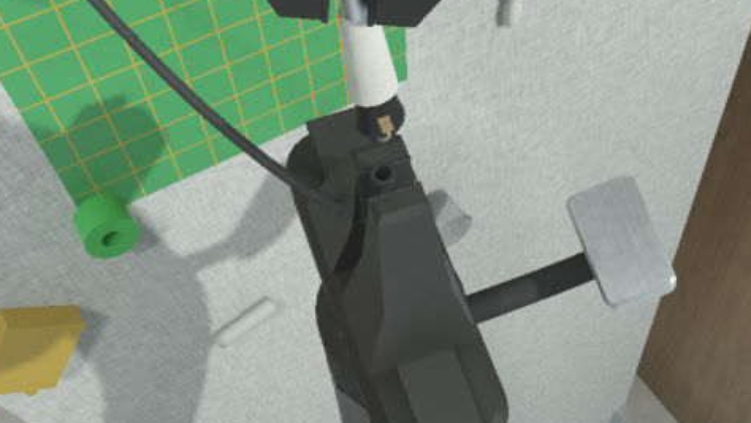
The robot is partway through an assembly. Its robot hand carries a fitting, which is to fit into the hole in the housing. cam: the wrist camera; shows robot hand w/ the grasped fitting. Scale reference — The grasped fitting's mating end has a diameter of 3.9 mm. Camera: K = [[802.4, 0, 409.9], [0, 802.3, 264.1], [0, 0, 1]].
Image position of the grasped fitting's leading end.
(383, 135)
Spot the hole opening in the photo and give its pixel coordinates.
(382, 172)
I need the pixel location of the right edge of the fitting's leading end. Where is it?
(391, 134)
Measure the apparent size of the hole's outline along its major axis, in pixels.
17
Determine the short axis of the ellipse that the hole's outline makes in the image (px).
15
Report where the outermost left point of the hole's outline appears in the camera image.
(374, 172)
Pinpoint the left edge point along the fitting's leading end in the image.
(375, 135)
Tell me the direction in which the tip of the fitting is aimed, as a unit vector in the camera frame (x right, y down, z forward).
[0.08, 0.36, 0.93]
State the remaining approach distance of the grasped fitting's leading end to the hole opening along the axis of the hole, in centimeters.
2.1 cm
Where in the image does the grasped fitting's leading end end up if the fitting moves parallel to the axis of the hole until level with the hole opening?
(384, 176)
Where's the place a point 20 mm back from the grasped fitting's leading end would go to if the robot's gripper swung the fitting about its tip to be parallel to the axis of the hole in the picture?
(381, 86)
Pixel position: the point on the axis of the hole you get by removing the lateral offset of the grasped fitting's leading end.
(381, 131)
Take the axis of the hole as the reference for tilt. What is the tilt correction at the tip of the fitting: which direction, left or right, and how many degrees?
Left, 5°
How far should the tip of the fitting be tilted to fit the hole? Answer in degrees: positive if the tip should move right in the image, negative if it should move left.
-5°
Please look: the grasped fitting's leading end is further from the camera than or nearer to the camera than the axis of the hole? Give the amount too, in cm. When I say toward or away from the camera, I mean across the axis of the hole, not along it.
0.1 cm nearer
